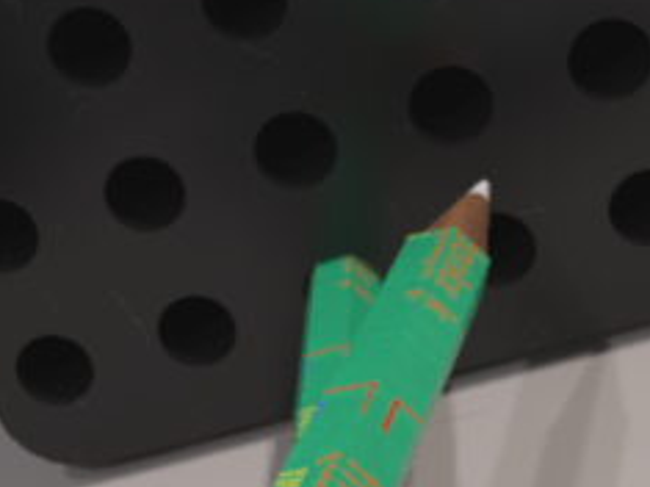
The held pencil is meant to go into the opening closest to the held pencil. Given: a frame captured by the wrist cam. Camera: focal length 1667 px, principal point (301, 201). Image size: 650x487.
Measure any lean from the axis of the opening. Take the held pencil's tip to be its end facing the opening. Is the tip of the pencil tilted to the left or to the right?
The tip is tilted to the right.
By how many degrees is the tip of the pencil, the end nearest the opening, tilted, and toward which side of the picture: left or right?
13° to the right
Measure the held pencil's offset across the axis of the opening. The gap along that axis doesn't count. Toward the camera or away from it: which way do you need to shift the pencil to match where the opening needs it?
Toward
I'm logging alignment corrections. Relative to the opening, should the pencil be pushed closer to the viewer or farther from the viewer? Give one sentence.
It should be pushed closer to the viewer.
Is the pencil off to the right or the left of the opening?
It's off to the right.
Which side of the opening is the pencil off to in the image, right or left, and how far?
Right, 3 mm
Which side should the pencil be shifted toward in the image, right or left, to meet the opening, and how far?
Left, 3 mm
